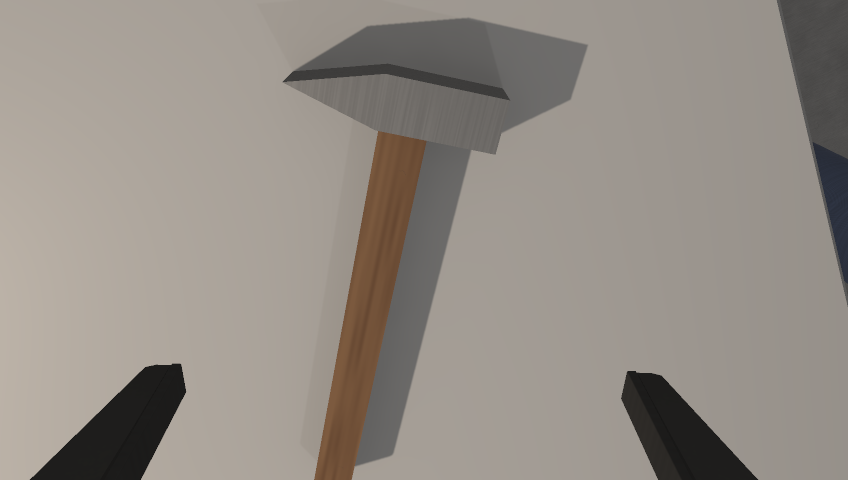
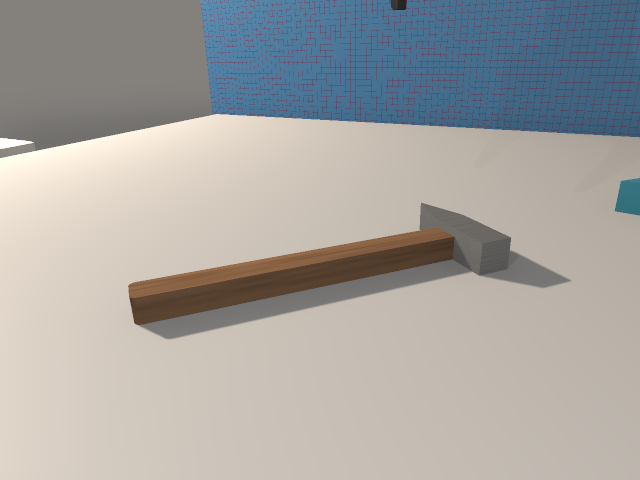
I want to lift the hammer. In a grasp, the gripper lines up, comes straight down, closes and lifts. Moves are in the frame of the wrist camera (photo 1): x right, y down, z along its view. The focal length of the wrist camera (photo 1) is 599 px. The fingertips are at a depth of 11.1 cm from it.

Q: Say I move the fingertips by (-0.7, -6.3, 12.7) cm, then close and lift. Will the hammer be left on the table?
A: No.

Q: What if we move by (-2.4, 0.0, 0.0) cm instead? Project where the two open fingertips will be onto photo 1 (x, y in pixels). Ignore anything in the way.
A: (51, 376) and (492, 384)

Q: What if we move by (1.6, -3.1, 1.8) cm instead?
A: (292, 212) and (669, 221)
